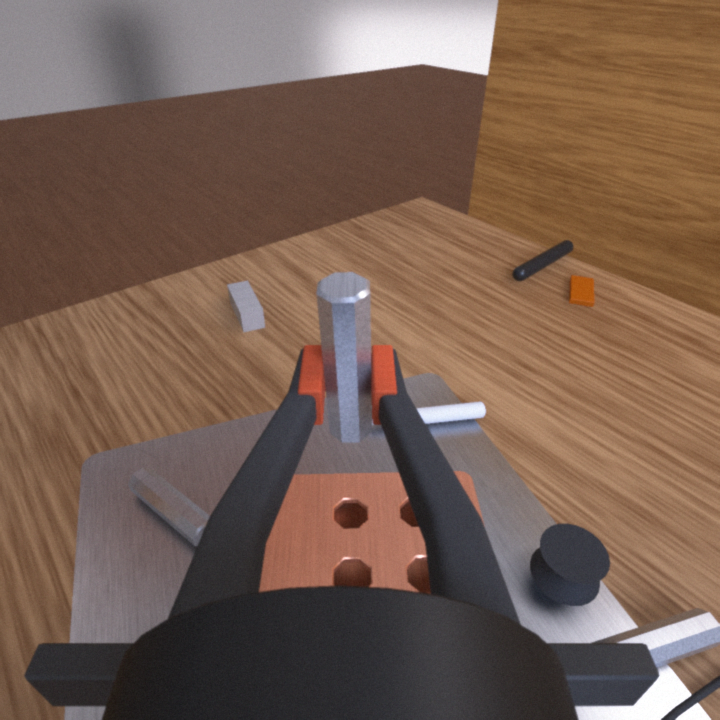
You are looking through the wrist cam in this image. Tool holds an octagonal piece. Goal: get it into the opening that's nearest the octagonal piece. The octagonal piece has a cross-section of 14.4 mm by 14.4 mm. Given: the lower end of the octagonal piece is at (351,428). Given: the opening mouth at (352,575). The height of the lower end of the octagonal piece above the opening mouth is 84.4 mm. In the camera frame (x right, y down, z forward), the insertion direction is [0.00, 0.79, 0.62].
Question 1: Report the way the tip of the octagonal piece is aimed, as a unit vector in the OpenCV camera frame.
[0.03, 0.75, 0.66]

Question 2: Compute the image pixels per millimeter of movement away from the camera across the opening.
2.2

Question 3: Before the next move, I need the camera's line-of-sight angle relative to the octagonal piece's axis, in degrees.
41°

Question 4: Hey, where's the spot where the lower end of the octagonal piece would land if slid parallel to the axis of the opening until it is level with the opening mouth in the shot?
(352,561)

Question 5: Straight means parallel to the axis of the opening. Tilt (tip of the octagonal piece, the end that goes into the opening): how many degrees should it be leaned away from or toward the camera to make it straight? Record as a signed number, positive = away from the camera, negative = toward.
-3°

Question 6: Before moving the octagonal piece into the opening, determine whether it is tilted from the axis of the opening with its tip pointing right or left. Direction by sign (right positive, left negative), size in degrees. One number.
2

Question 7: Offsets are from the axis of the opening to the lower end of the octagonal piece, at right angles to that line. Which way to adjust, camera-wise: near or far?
Near.

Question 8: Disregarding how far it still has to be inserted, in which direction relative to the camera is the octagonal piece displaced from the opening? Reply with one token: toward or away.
away

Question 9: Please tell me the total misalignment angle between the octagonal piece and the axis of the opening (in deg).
4°
